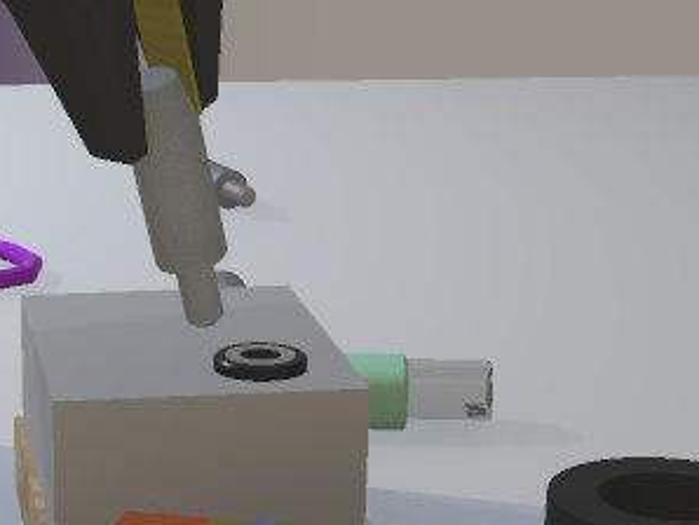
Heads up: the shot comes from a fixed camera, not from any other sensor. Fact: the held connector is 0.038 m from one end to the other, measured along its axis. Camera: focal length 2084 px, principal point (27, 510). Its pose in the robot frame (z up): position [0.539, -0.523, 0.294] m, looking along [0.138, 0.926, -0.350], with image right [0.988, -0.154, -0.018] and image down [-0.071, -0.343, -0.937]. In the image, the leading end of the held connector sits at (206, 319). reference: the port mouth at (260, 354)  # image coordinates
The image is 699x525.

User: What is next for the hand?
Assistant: Tilt the held connector's upper end 11° right and 17° to the far side, pivoting on its tip. Shift the held connector 0.78 cm right and 0.27 cm to the near side. Then guide it straight in.
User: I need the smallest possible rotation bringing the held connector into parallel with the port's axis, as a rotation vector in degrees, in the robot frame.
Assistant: [-14, 15, 0]
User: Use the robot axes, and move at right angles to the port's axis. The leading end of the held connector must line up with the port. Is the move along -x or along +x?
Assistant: +x
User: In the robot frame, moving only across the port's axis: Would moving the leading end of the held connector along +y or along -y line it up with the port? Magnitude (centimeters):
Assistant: -y, 0.46 cm
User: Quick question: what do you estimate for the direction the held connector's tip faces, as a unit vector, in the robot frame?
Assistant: [0.26, 0.23, -0.94]
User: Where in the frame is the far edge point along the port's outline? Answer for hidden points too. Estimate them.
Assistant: (260, 348)
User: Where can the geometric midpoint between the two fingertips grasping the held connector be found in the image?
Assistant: (155, 131)
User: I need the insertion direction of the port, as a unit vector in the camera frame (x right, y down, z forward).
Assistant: [0.02, 0.94, 0.35]
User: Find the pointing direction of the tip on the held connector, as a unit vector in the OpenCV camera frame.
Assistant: [0.24, 0.78, 0.58]
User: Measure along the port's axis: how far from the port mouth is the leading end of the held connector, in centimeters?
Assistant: 0.43 cm
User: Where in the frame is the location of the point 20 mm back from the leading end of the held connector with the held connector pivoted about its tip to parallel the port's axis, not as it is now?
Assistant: (207, 181)
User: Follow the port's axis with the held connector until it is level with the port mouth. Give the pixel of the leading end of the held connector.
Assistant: (205, 348)
